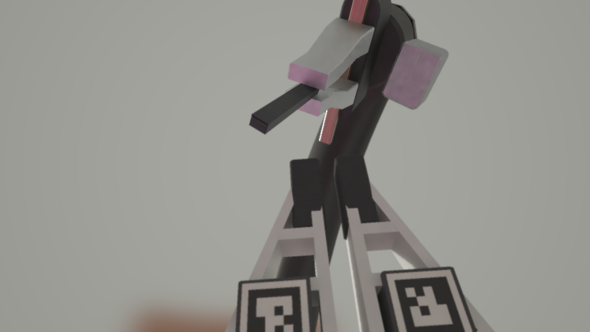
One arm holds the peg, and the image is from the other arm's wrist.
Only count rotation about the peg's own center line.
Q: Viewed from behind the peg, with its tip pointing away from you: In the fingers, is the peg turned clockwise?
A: no
